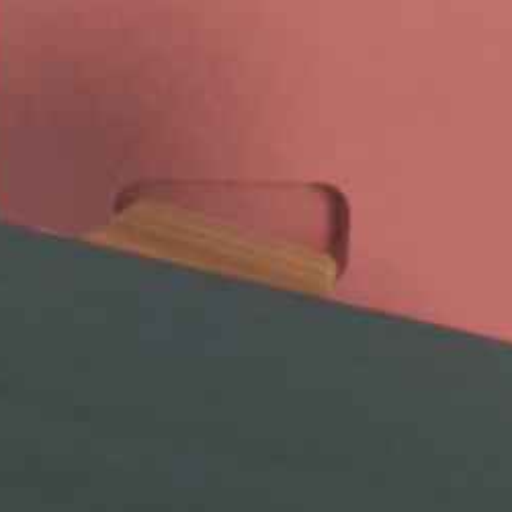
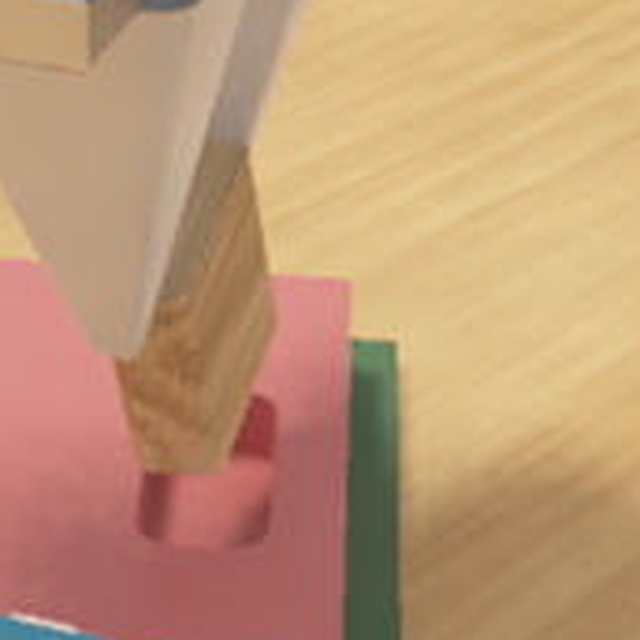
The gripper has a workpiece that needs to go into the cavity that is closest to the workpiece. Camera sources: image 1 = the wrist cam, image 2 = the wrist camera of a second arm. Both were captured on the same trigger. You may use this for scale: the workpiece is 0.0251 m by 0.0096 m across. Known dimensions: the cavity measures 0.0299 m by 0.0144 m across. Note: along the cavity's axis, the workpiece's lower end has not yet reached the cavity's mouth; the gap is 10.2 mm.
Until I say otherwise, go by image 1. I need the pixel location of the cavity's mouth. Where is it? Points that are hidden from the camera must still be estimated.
(231, 234)
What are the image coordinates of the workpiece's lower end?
(225, 264)
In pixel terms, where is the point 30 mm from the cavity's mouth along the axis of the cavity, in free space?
(236, 346)
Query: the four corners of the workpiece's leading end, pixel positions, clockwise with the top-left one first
(135, 194), (339, 258), (318, 336), (115, 271)
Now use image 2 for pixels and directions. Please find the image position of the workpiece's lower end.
(209, 389)
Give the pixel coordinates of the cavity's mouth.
(209, 463)
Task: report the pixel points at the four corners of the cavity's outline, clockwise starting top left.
(157, 385), (280, 393), (268, 551), (130, 542)
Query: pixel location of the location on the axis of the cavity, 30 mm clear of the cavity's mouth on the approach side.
(217, 222)
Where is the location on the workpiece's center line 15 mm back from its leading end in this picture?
(188, 284)
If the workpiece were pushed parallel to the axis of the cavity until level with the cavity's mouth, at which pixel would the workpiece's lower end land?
(206, 468)
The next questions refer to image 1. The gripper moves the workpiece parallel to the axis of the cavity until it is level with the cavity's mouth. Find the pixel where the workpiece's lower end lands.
(224, 232)
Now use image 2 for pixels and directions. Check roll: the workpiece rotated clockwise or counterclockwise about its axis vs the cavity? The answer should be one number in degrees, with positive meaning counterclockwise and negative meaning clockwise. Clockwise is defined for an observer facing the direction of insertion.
-13
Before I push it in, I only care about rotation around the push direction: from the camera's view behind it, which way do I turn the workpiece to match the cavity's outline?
Counterclockwise
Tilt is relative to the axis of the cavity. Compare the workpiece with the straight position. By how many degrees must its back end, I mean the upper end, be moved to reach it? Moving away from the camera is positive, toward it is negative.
+11°
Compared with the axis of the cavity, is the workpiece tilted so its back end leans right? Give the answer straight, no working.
No
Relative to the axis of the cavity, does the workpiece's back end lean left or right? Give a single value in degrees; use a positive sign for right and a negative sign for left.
-10
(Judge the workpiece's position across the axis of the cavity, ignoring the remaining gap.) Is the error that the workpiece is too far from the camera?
No
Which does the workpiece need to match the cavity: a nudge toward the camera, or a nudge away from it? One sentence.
It needs a nudge away from the camera.
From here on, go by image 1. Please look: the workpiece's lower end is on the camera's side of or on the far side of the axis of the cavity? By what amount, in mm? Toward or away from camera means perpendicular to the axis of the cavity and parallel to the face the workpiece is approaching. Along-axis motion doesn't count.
0 mm
